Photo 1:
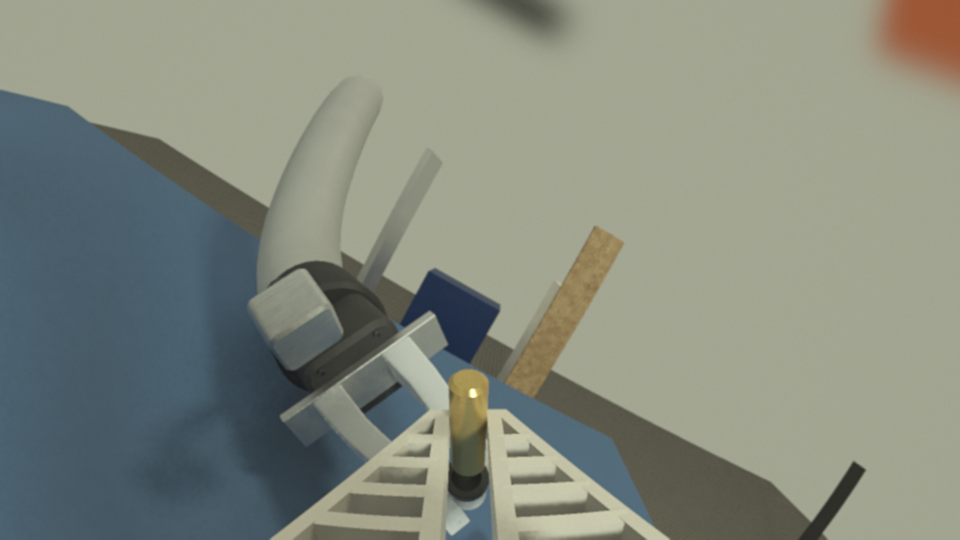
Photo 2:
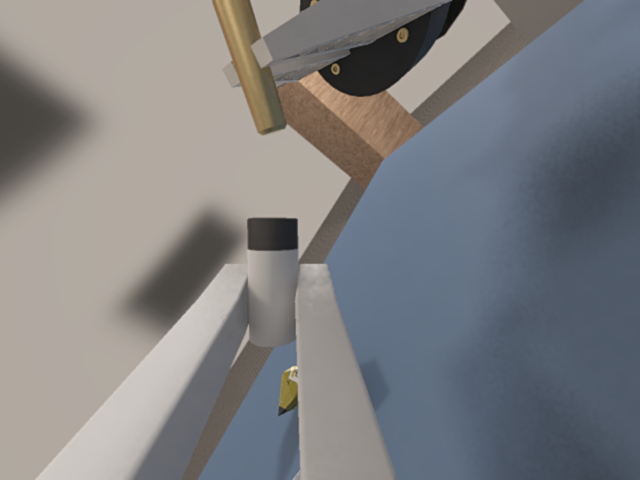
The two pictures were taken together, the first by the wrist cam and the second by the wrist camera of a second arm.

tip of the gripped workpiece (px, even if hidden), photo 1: x=468, y=465
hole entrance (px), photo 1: x=466, y=476
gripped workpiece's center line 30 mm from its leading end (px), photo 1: x=468, y=389
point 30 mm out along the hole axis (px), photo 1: x=465, y=457
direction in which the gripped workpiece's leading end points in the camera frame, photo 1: [-0.02, 0.87, 0.49]
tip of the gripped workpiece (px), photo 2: x=273, y=132
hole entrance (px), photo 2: x=273, y=218
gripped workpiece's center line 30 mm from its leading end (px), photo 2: x=234, y=10
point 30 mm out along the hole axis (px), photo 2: x=271, y=115
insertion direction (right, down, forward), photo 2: [0.00, 1.00, 0.06]
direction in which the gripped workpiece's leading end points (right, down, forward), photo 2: [0.27, 0.89, 0.36]
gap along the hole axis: 26 mm
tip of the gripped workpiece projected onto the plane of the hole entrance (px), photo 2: x=274, y=218
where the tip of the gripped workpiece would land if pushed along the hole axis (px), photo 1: x=468, y=480

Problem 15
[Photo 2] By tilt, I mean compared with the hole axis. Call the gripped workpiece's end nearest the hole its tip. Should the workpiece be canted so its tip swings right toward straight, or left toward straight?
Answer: Left

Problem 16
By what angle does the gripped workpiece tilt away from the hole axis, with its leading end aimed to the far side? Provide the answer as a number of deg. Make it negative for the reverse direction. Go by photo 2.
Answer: +16

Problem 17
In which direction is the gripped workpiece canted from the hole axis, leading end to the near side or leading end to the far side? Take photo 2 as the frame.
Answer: far side

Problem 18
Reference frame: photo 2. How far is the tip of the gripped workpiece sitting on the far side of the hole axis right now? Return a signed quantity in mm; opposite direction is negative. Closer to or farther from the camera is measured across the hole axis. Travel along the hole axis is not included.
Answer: +1

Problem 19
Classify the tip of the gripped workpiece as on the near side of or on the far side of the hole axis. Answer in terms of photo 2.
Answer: far side

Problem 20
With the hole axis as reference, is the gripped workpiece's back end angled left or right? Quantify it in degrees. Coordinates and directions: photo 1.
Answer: 0°
